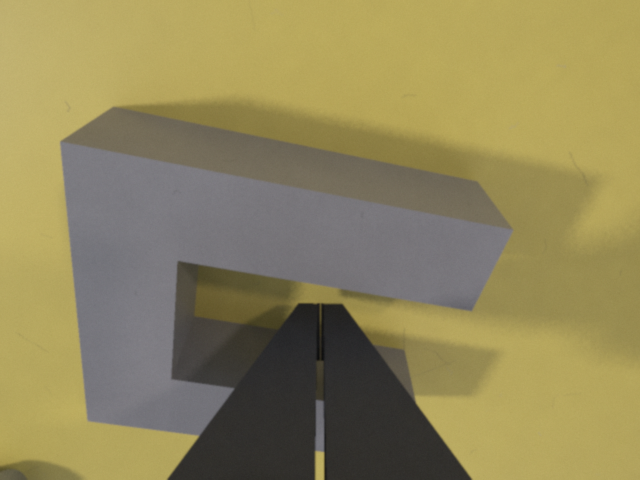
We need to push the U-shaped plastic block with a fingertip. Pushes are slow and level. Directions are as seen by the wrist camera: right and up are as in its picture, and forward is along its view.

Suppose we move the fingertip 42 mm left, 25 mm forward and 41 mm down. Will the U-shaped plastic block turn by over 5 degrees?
Yes.

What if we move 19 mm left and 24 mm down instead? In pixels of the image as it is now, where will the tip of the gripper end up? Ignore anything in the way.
(256, 385)

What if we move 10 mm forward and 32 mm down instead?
(320, 400)
